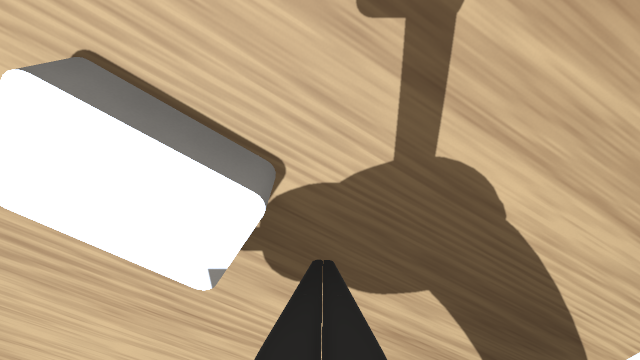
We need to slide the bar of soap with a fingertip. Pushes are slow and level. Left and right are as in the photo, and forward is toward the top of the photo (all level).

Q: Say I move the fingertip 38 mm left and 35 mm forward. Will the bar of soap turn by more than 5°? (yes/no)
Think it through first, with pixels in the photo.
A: The push goes from (323, 263) to (223, 193).
In the photo, it goes mostly left.
The center of mass is at (145, 182). Projected to the push's height, it's at (148, 179).
The push's line passes above the center of mass.
Pushing left, above the center of mass, turns it counterclockwise.
Answer: yes
